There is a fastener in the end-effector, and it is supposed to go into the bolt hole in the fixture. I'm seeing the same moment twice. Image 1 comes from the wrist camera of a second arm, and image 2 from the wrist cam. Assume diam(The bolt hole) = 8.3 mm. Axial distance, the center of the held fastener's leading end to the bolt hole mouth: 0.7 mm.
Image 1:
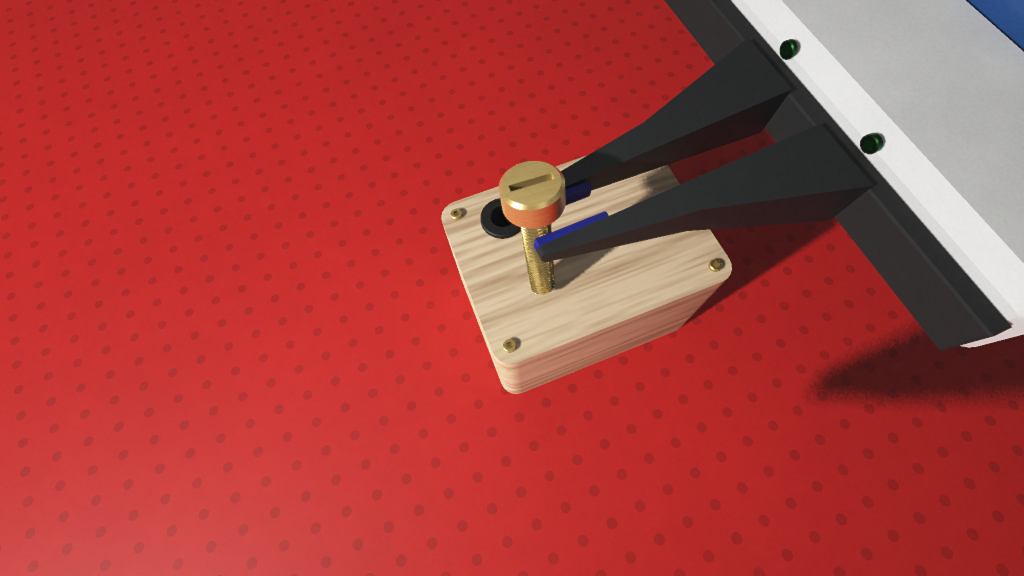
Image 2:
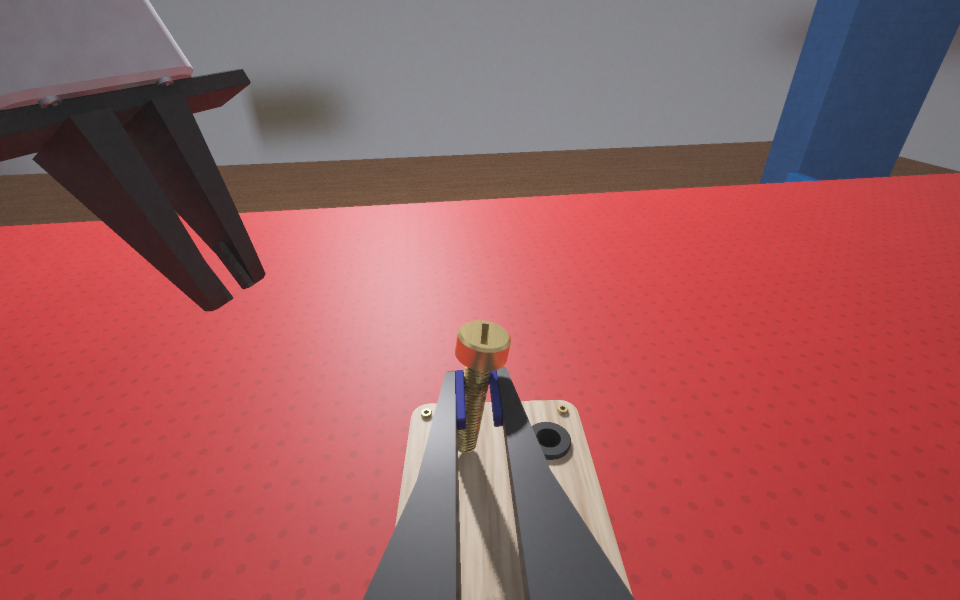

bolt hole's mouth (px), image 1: [502, 216]
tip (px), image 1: [542, 284]
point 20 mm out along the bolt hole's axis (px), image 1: [498, 179]
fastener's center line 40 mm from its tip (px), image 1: [532, 195]
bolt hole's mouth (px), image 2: [548, 437]
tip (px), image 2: [464, 444]
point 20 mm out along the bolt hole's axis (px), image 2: [552, 393]
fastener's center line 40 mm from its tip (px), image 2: [482, 346]
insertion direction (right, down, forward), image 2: [0.01, 0.86, 0.52]
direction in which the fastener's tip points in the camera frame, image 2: [-0.15, 0.86, 0.49]
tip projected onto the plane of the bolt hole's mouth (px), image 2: [464, 445]
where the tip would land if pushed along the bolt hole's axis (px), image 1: [542, 285]
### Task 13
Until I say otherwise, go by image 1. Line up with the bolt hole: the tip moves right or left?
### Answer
left
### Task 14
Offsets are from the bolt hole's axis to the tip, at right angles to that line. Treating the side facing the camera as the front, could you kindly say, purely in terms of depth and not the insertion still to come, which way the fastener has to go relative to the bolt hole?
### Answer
Toward the back
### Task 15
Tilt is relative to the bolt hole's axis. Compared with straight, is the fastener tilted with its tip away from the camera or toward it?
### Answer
It's tilted with its tip toward the camera.
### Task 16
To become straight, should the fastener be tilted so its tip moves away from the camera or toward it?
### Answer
It should be tilted so its tip moves away from the camera.
